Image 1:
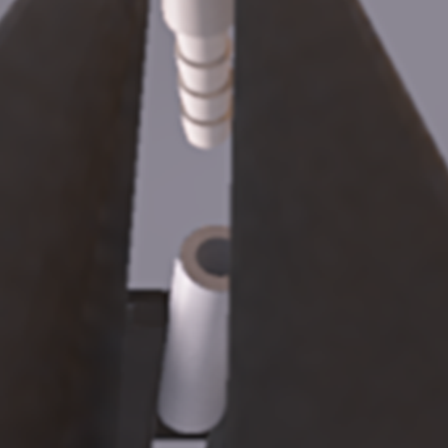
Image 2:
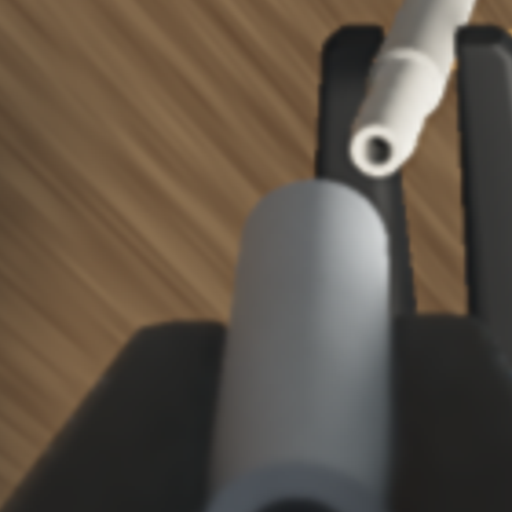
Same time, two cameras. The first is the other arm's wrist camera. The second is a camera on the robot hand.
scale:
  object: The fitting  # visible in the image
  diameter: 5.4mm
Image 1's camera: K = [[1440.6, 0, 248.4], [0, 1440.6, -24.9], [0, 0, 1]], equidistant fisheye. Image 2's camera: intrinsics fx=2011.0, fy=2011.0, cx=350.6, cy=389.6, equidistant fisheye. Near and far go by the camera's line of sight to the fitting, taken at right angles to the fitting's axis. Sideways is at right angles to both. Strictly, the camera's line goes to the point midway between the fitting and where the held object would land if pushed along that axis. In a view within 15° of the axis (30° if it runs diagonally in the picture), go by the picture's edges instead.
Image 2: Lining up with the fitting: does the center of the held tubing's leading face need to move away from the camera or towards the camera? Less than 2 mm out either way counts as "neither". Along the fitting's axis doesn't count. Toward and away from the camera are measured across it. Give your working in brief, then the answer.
Image 2: leading end at (313, 246), fitting at (377, 151)
Image 1: leading end at (219, 256), fitting at (208, 131)
Let g be the gap along the axis, d the offset away from image 2's camera, and s the offset to the right in image 2
s ≈ -1.6 mm
In image 2 it looks 7.5 mm out along the axis: 0.35 g + 0.94 d + 0.01 s = 7.5
In image 1 it looks 15.1 mm out along the axis: 0.59 g + 0.75 d + 0.29 s = 15.1
Solving: g = 30.8 mm, d = -3.5 mm
Final answer: away

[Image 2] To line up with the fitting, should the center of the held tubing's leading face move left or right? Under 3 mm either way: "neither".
neither
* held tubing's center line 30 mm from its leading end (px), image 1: (195, 376)
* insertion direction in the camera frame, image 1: [-0.01, -0.67, -0.74]
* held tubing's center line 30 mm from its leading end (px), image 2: (301, 469)
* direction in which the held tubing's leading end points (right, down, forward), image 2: [0.00, -0.46, 0.89]
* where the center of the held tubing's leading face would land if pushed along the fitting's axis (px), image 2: (374, 109)
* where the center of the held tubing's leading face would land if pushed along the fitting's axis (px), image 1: (210, 103)
